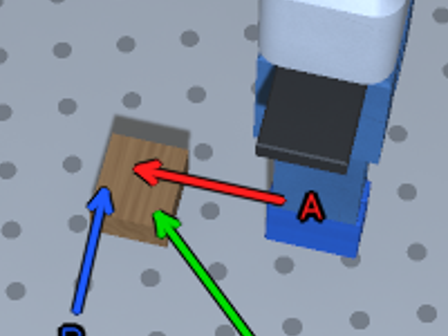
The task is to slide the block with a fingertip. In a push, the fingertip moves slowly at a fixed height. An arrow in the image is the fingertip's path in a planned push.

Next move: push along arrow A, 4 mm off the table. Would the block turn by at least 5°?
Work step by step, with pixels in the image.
The push goes from (281, 200) to (138, 168).
In the image, it goes mostly left.
The center of mass is at (139, 190).
The push's line passes above the center of mass.
Pushing left, above the center of mass, turns it counterclockwise.
Answer: Yes
